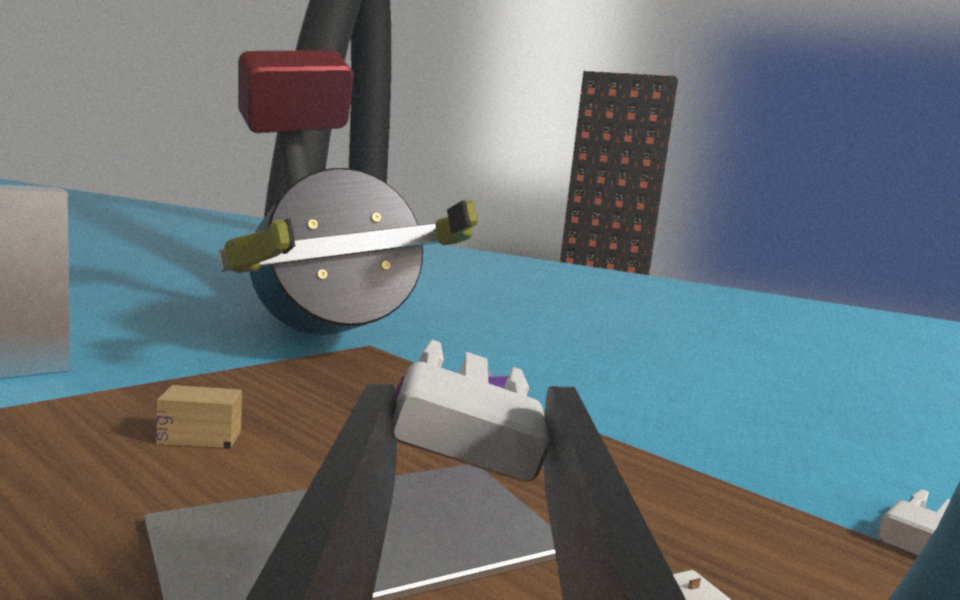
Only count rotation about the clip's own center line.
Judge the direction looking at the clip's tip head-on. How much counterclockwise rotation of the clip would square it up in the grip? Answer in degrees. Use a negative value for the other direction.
-19
